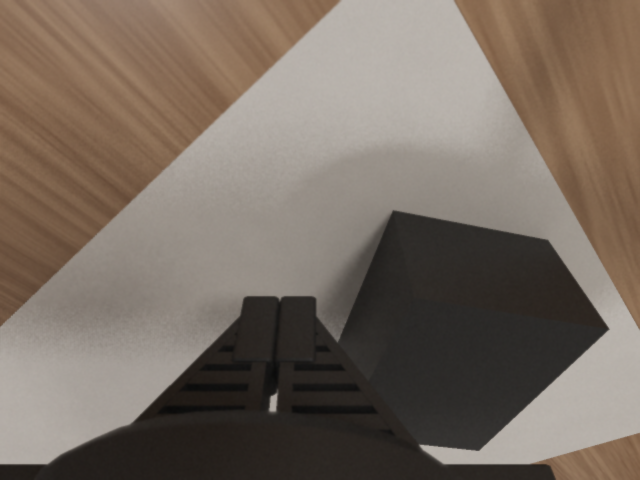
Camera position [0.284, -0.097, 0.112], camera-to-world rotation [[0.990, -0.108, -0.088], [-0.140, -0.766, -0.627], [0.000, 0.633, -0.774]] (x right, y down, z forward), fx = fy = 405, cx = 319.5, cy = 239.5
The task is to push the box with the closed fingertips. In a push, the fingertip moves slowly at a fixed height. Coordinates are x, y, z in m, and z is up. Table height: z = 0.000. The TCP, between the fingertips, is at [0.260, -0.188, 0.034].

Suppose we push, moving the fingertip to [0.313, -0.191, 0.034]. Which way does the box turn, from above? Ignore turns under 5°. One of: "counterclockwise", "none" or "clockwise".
clockwise

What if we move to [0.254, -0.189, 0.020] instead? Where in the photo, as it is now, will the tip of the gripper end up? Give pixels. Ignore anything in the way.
[267, 285]

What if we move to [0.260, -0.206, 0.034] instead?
[292, 351]

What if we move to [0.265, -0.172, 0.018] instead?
[292, 238]

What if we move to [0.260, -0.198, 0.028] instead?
[291, 320]

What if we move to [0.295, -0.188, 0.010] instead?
[391, 248]

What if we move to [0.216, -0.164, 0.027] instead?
[113, 255]
